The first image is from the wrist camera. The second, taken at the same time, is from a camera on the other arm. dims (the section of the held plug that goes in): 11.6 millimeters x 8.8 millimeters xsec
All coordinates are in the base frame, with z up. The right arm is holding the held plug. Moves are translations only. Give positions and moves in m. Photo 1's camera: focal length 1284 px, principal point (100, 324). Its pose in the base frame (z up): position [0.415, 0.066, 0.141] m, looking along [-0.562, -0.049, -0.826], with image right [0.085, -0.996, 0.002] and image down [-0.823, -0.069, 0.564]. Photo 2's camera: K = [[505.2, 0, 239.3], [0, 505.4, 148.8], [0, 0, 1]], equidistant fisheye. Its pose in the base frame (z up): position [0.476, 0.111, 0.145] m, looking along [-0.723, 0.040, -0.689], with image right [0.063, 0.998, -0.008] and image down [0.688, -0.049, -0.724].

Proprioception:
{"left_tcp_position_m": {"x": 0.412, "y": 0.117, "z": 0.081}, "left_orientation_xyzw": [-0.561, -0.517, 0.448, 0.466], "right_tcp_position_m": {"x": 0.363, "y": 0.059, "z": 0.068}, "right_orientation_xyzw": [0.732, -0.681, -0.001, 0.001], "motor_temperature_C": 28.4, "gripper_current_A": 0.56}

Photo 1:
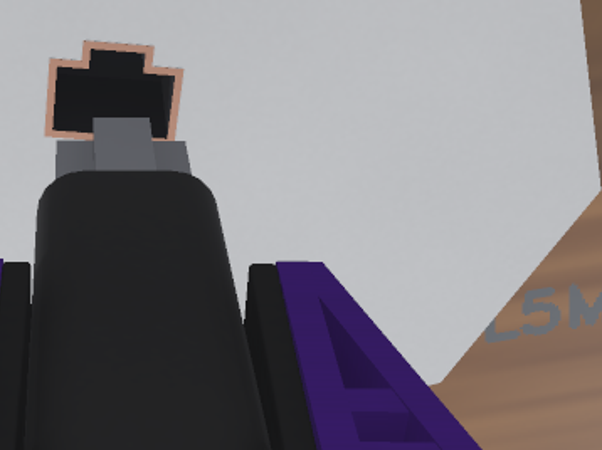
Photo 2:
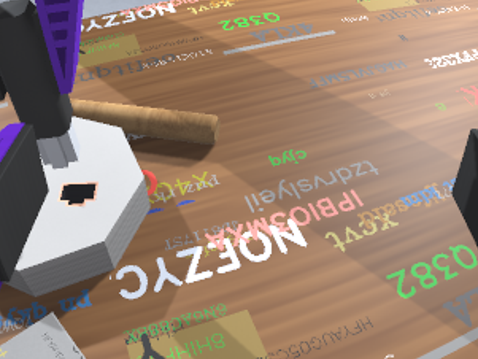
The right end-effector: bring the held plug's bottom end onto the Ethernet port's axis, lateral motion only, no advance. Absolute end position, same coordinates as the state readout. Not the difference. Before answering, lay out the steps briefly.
Now at {"x": 0.363, "y": 0.059, "z": 0.068}
Move by {"x": -0.002, "y": 0.000, "z": 0.000}
x: 0.363 - 0.002 = 0.361
y: 0.059 + 0.000 = 0.059
z: 0.068 + 0.000 = 0.068
Answer: {"x": 0.361, "y": 0.059, "z": 0.068}

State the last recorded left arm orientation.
[-0.561, -0.517, 0.448, 0.466]

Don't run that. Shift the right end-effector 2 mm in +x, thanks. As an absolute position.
{"x": 0.365, "y": 0.059, "z": 0.068}
